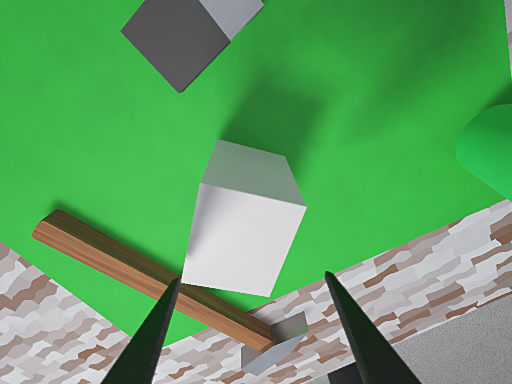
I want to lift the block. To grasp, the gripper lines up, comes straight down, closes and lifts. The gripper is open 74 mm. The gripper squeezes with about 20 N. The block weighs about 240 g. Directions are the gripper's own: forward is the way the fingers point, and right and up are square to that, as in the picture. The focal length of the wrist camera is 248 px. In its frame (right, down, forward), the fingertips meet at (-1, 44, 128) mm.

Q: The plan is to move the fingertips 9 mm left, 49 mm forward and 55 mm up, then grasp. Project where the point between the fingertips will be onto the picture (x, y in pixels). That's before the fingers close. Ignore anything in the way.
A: (232, 146)

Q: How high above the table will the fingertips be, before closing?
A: 41 mm

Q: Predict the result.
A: The fingers miss it, and close on air.
